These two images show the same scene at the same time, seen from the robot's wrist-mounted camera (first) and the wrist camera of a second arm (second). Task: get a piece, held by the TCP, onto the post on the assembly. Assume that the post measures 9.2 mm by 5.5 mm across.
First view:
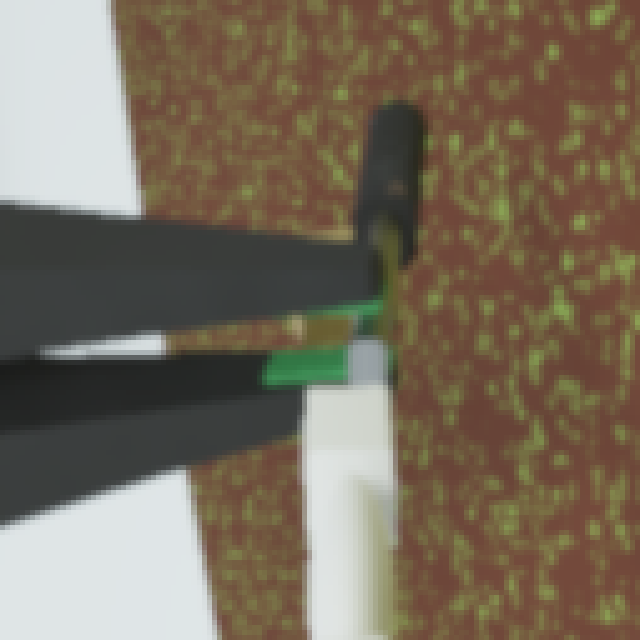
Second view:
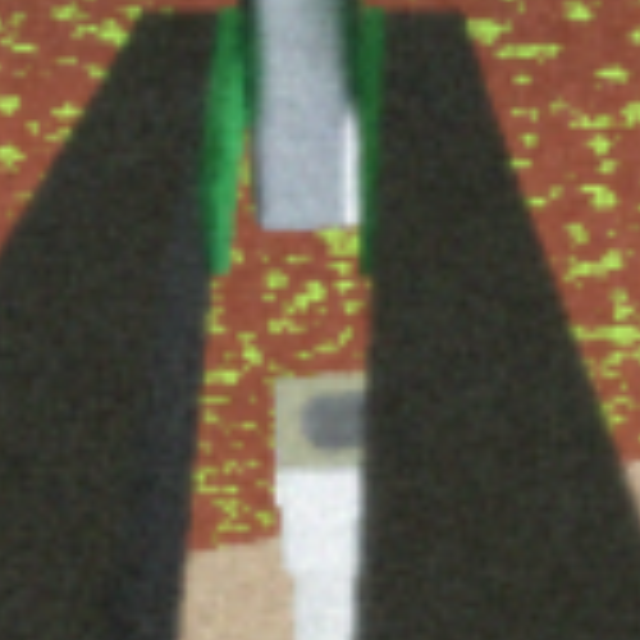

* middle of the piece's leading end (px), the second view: (355, 419)
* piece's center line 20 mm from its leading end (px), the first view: (351, 511)
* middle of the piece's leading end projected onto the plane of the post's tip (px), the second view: (350, 207)
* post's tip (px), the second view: (308, 203)

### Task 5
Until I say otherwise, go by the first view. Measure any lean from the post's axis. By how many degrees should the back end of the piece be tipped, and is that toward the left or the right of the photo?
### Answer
4°, toward the left.

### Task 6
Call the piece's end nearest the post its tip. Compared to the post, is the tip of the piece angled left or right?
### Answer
Left.
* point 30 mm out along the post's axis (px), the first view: (354, 464)
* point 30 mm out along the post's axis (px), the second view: (318, 430)
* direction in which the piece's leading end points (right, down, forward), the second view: [0.01, -0.73, -0.69]

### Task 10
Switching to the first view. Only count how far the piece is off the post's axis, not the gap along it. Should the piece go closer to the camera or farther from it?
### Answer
Farther
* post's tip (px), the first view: (367, 367)
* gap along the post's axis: 28 mm
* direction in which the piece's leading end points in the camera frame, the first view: [-0.06, -0.58, 0.82]
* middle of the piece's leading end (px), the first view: (350, 434)
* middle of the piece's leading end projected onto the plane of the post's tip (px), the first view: (362, 347)
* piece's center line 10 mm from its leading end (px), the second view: (355, 478)

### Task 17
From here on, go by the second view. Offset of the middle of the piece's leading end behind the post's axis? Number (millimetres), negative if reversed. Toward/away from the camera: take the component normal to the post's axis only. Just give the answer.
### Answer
-1
